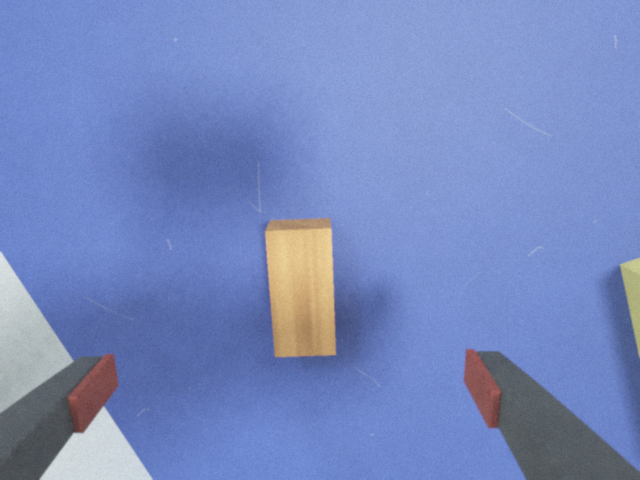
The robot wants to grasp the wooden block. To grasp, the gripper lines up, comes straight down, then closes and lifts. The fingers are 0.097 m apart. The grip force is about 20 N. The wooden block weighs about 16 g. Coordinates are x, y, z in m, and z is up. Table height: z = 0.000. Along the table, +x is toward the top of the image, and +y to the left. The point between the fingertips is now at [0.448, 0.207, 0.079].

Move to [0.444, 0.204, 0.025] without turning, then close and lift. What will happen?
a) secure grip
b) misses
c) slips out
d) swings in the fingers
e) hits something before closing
b
